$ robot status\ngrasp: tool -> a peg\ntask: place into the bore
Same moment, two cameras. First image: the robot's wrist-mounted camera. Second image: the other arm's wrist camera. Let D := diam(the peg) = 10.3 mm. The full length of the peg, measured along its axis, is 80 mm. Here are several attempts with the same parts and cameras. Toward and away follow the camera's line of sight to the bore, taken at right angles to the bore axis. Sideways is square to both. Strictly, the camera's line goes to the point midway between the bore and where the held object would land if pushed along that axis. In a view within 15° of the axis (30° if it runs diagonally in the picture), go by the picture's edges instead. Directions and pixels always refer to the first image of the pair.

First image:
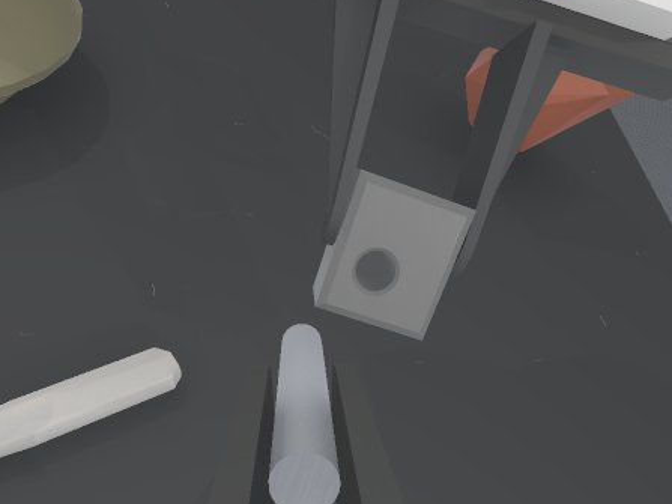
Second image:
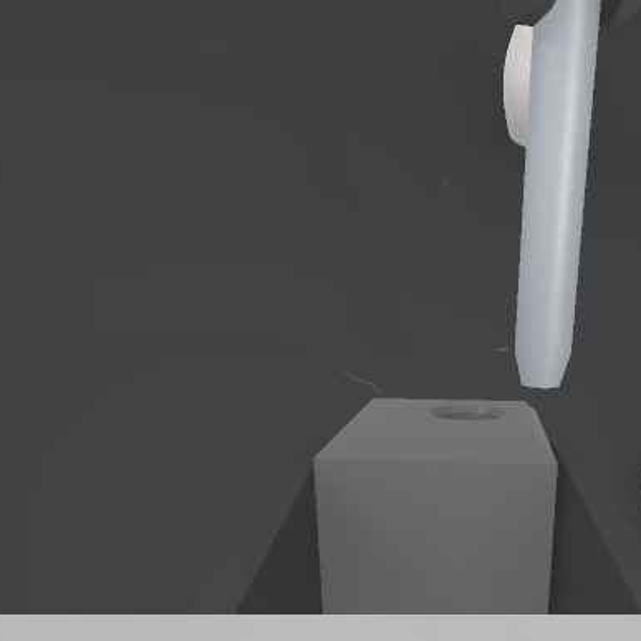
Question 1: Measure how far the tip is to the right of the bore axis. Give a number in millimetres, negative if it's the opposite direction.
-19.4

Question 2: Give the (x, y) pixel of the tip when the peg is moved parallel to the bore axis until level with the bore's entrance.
x=301, y=335

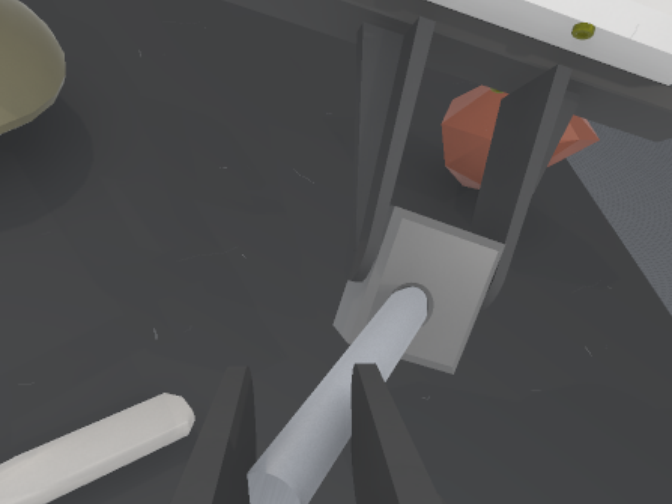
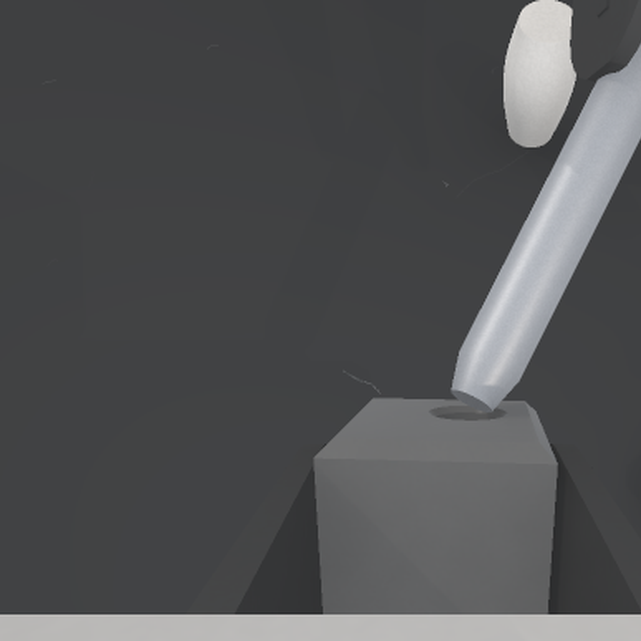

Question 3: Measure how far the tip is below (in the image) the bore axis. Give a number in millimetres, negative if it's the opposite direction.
-1.9

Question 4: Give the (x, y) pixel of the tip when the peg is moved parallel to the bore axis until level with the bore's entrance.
x=410, y=298

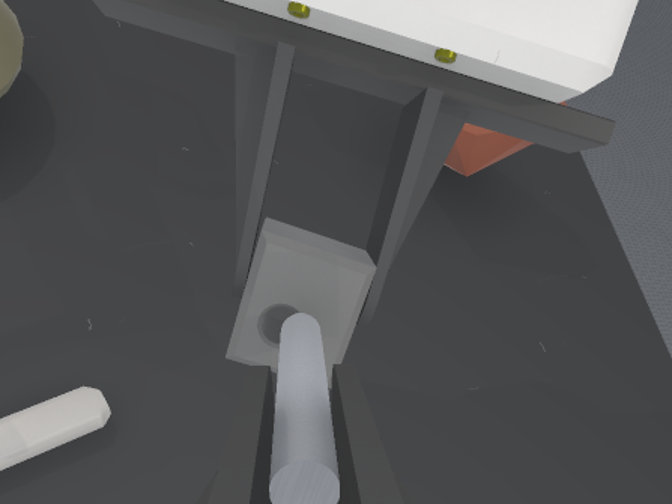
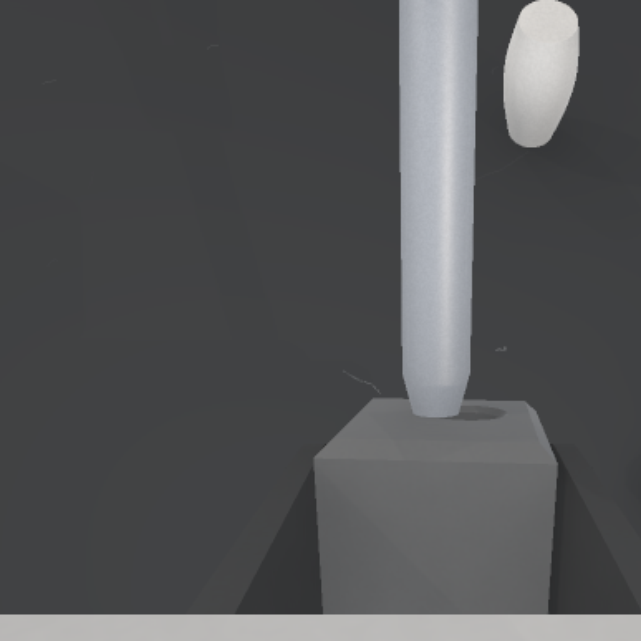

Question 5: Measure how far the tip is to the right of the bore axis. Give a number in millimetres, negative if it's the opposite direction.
5.3

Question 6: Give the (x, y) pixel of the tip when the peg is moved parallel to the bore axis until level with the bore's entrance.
x=300, y=325

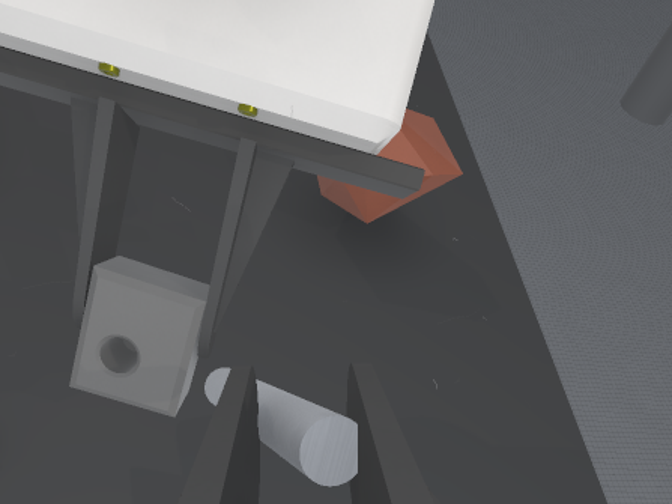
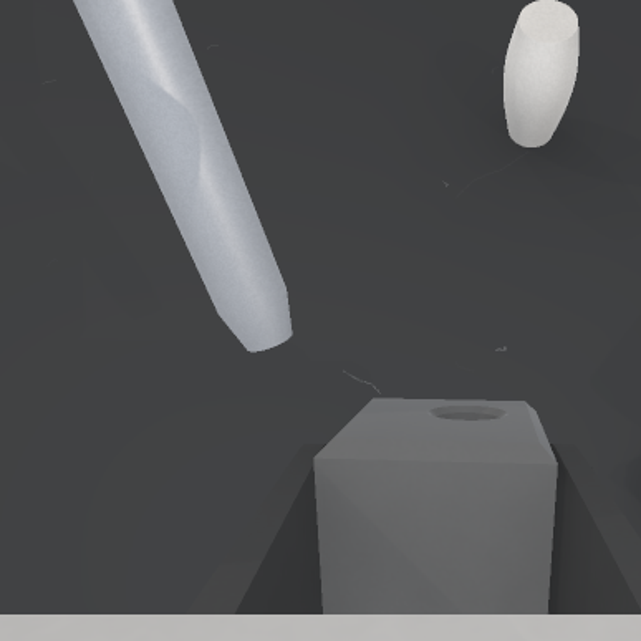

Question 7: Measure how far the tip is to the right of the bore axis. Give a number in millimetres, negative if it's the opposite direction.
29.6

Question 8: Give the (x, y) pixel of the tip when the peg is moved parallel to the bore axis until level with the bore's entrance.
x=224, y=372

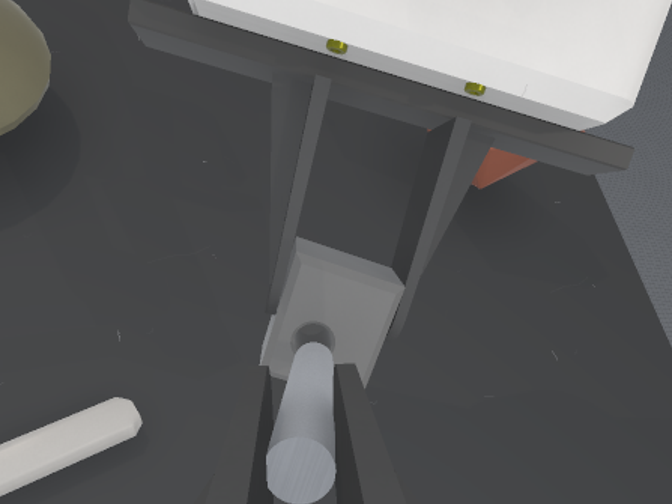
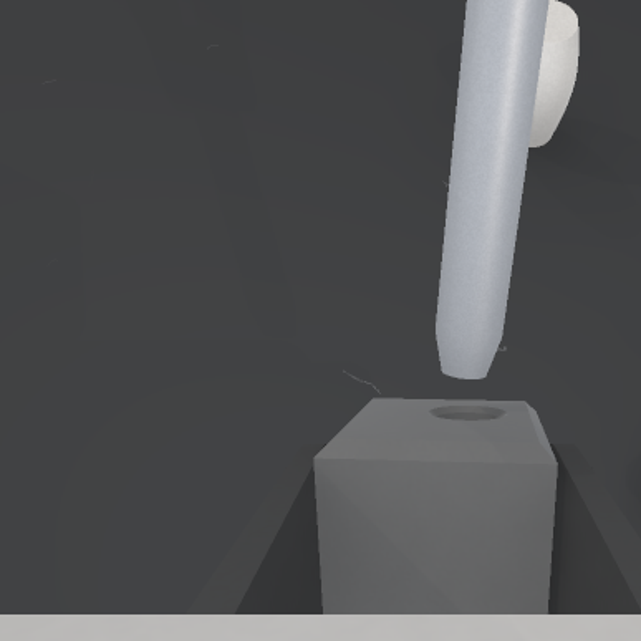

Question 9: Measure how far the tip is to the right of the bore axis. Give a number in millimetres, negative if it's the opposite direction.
0.0

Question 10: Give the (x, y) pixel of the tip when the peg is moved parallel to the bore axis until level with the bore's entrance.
x=313, y=349

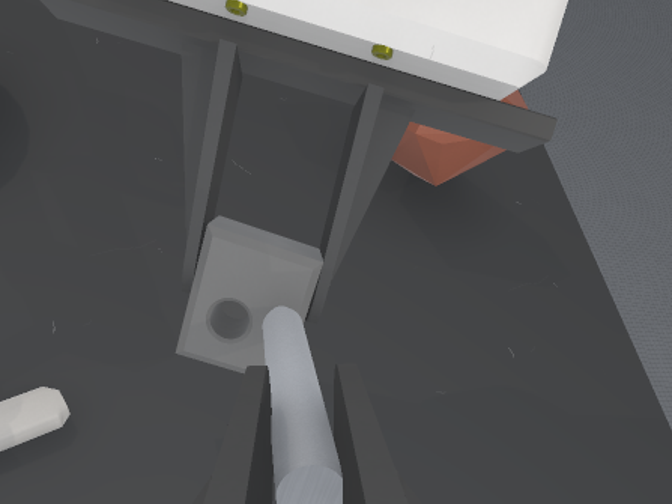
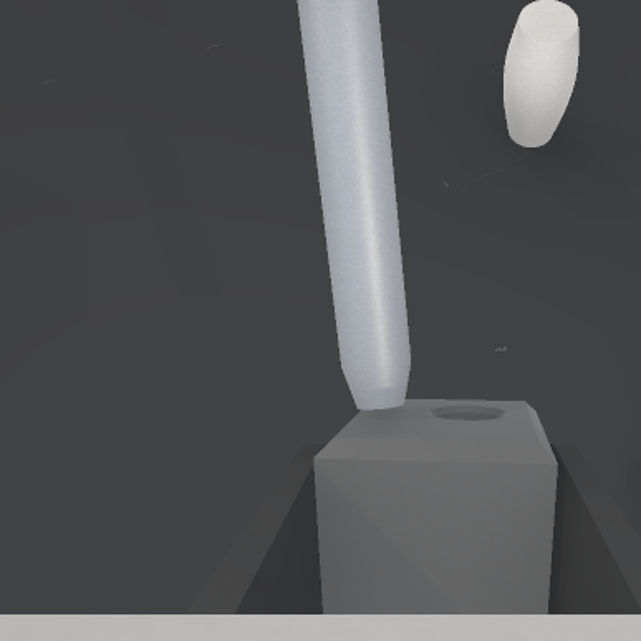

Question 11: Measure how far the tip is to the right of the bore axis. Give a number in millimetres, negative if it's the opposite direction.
14.0

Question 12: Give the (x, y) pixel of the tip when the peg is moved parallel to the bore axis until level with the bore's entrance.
x=281, y=317
